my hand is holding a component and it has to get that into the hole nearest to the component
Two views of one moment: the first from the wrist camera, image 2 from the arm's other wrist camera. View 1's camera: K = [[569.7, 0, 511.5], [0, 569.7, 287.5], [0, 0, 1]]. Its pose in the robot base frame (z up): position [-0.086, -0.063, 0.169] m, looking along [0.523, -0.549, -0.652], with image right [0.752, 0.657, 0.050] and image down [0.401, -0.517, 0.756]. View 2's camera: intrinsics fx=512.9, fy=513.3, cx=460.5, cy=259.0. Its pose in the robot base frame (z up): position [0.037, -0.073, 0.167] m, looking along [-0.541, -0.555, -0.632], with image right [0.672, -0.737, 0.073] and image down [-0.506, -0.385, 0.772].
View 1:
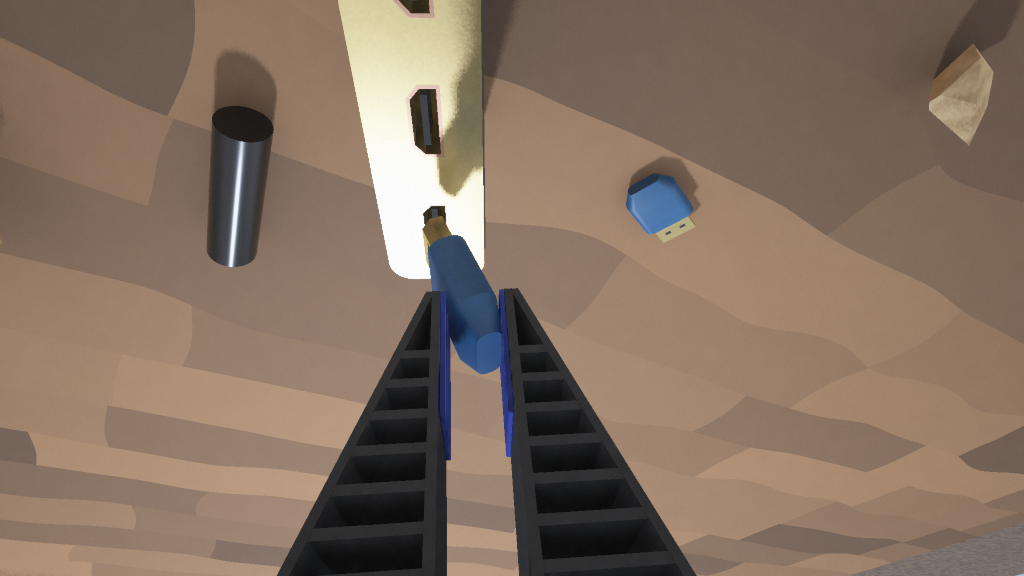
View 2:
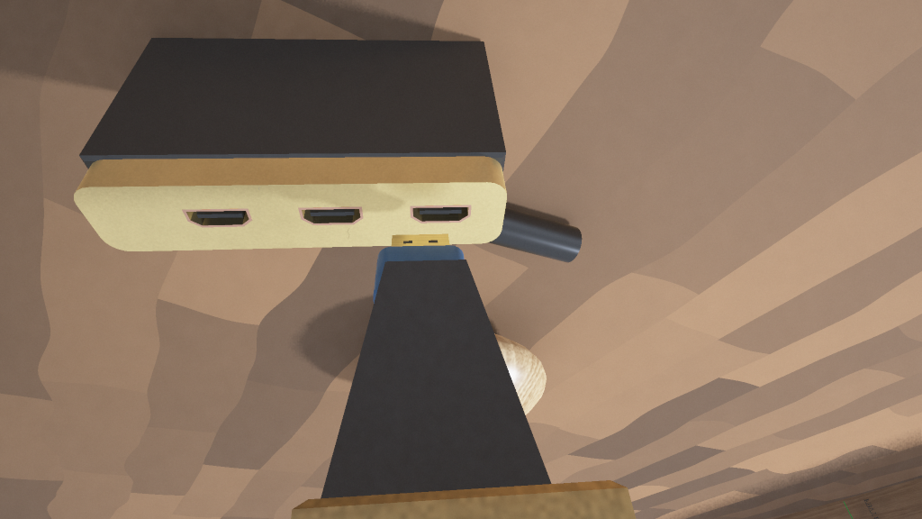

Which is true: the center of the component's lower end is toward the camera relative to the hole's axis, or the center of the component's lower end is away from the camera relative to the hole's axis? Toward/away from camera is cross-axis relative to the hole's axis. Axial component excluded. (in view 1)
Toward
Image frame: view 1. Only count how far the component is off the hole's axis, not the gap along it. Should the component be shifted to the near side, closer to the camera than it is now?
No
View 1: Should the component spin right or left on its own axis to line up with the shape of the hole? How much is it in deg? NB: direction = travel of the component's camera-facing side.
0 deg
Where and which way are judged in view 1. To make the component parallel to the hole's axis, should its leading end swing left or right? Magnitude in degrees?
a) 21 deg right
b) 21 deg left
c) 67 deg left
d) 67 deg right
a
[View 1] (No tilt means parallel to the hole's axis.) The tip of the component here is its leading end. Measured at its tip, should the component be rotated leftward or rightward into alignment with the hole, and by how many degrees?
Rightward, 21°
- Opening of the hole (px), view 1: (436, 229)
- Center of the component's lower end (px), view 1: (433, 242)
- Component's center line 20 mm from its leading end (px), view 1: (467, 308)
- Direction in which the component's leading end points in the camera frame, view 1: [-0.40, -0.70, 0.59]
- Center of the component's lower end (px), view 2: (420, 241)
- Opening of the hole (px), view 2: (440, 214)
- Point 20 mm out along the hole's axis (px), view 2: (444, 273)
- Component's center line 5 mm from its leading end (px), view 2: (420, 251)
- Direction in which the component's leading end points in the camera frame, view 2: [-0.08, -0.49, 0.87]
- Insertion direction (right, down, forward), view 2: [-0.07, -0.77, 0.63]
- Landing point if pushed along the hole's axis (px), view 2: (419, 213)
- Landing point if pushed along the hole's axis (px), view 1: (435, 211)
